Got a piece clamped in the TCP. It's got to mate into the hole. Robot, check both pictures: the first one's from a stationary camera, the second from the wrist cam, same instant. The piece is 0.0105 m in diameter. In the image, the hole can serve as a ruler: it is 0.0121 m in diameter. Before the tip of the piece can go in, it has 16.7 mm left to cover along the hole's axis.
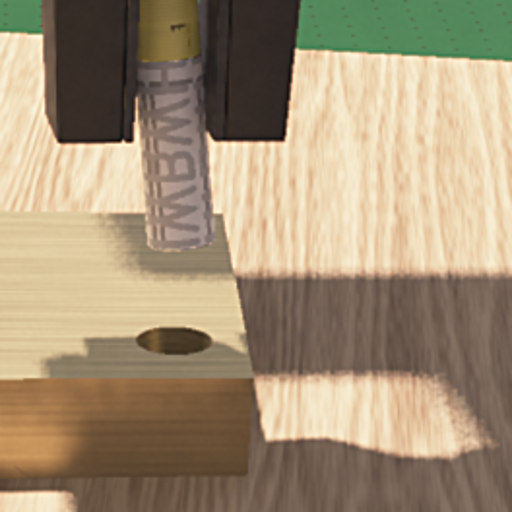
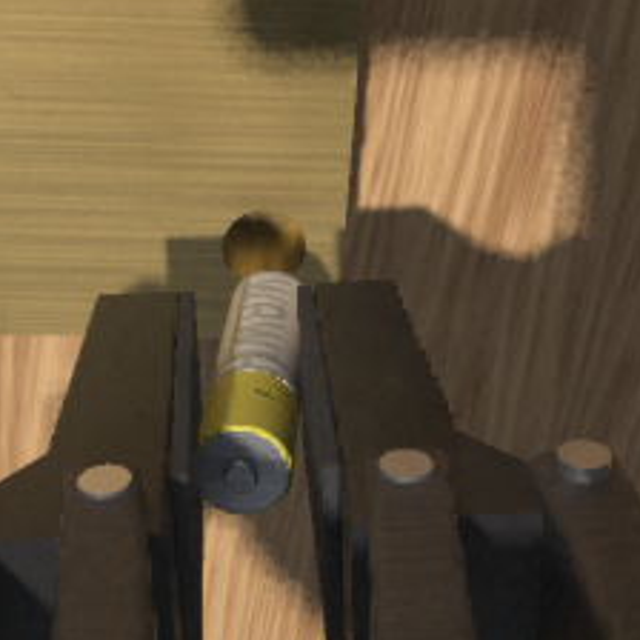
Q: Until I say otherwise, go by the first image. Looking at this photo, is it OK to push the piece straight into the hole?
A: Not yet. Tilt the piece's tail end 7 deg right and 7 deg closer to the camera, pivoting on its leading end. Then push it straight in.
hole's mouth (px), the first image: (174, 340)
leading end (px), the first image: (181, 243)
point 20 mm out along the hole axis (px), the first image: (181, 223)
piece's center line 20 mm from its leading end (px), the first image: (172, 120)
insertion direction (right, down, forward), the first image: [-0.11, 0.96, 0.25]
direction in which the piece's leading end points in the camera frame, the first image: [0.03, 0.98, 0.17]
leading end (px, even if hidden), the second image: (271, 306)
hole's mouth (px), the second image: (264, 247)
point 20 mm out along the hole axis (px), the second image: (269, 318)
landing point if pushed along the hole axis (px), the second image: (266, 248)
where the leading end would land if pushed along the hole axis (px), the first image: (176, 340)

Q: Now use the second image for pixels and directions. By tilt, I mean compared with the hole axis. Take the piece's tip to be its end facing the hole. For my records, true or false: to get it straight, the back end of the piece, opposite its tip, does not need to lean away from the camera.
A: False
